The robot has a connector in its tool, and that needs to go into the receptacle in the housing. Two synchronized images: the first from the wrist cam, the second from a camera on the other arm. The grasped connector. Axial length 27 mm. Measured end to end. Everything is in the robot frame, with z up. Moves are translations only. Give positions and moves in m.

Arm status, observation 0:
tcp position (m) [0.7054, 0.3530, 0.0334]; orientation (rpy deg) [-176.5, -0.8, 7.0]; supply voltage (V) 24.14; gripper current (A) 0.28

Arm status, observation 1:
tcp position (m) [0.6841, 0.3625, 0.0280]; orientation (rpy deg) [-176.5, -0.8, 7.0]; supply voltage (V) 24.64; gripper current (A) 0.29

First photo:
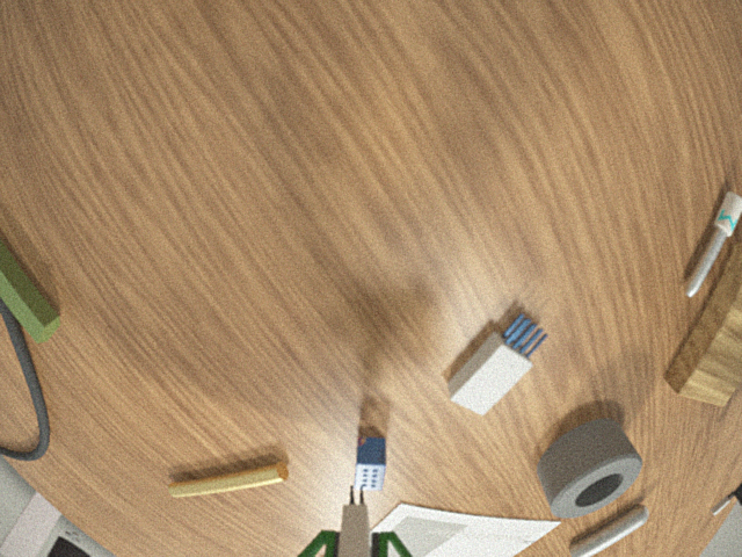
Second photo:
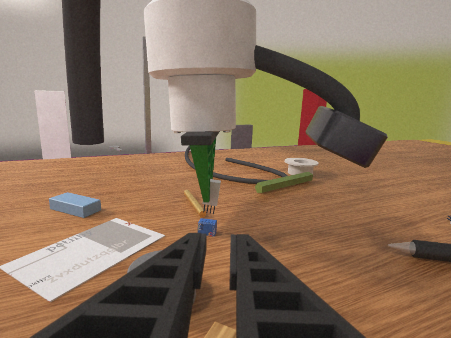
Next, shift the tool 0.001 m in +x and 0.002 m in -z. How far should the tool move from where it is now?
[0.0010, 0.0000, -0.0020]
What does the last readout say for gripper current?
0.29 A
